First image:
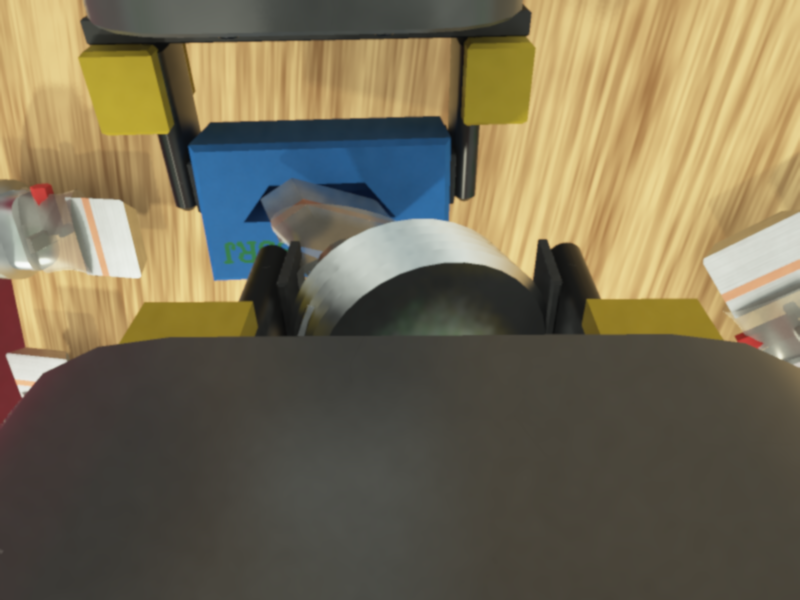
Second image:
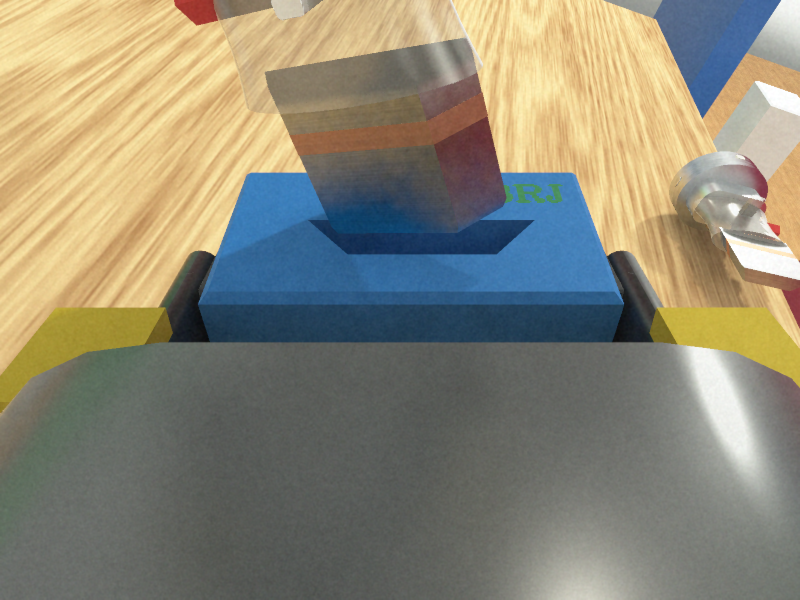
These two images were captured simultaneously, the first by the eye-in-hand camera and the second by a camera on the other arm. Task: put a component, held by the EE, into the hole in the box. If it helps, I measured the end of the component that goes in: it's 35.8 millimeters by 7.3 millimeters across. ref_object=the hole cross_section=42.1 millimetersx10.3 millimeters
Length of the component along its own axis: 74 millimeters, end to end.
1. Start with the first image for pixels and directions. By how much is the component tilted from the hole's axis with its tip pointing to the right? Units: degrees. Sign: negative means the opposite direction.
-17
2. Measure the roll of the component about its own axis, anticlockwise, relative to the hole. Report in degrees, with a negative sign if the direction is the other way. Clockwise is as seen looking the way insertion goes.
-23
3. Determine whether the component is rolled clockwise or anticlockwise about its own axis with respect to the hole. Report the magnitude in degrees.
23 degrees clockwise
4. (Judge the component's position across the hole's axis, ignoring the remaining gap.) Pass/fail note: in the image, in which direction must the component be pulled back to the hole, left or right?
Left
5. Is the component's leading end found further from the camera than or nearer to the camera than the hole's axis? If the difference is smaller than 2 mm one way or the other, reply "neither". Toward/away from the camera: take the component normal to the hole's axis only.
Nearer
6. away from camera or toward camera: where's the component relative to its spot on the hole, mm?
toward camera, 2.7 mm
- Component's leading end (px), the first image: [329, 200]
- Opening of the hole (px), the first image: [318, 202]
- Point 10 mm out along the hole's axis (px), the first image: [316, 215]
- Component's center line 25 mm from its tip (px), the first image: [356, 240]
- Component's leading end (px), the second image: [402, 220]
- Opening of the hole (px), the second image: [421, 236]
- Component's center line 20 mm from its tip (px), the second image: [362, 112]
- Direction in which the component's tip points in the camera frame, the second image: [0.29, 0.74, 0.61]
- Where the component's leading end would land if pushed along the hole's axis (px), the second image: [402, 243]
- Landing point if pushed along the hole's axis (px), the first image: [330, 194]
